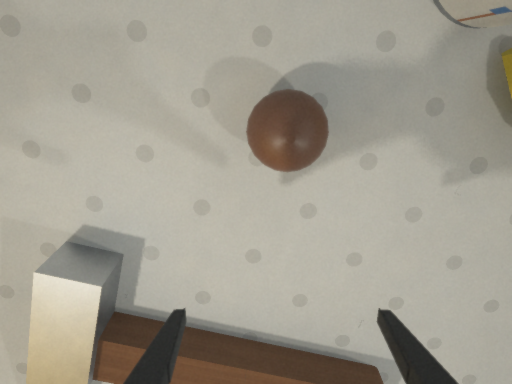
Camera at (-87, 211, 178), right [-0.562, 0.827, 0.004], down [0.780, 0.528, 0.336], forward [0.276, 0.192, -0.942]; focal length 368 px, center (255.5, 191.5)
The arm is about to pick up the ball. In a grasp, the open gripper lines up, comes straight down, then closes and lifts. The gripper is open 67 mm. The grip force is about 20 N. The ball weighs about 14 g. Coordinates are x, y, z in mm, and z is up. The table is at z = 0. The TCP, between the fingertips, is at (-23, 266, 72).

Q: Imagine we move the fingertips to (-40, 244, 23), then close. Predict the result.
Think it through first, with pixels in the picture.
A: Open fingertips: (183, 194) and (331, 194)
Their height above the table: 23 mm
Way in: clear.
Between the pads: nothing. They close 8 mm to the side of it.
Answer: The fingers miss it, and close on air.

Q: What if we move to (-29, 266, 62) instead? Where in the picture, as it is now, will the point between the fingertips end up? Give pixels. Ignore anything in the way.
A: (290, 285)

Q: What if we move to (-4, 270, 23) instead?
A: (258, 280)

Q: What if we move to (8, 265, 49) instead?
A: (234, 326)

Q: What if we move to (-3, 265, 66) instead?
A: (248, 340)
